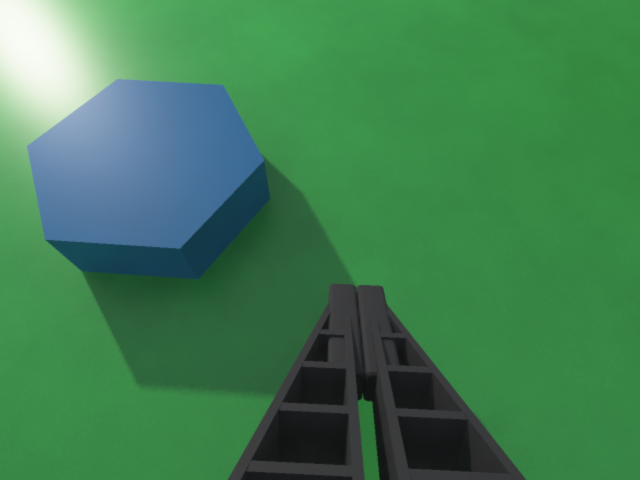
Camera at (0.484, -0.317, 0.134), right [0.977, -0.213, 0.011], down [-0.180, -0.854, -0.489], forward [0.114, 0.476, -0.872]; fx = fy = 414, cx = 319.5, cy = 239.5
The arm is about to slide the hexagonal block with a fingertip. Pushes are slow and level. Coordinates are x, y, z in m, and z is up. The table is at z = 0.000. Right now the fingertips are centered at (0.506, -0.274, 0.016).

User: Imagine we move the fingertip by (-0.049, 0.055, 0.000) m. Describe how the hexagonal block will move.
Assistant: It slides along with almost no turn.
